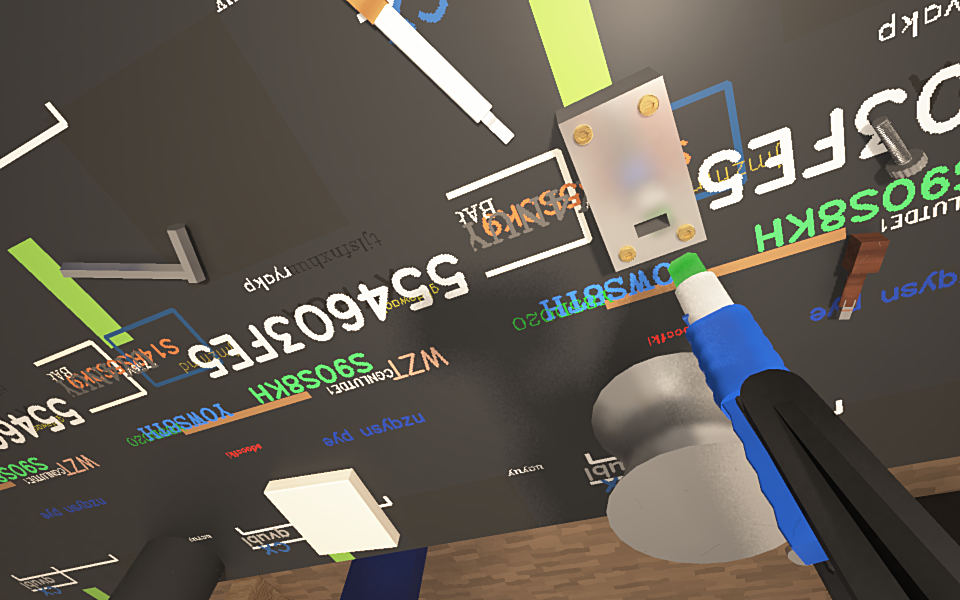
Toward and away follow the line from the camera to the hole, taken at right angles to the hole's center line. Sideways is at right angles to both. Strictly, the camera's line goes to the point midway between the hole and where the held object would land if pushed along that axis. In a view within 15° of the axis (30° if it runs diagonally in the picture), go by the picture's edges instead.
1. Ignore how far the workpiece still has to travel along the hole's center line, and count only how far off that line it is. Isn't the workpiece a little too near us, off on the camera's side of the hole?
No
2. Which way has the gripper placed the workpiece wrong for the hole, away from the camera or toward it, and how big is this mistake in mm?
Away from the camera, 9.5 mm.
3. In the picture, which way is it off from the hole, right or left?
right
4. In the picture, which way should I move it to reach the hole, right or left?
left
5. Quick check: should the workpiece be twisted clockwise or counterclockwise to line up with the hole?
clockwise
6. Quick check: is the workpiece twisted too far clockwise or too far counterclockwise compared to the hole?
counterclockwise
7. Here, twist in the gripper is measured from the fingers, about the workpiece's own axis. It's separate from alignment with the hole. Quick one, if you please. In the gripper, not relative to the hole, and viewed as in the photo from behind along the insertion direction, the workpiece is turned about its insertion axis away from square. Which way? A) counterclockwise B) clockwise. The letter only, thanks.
A
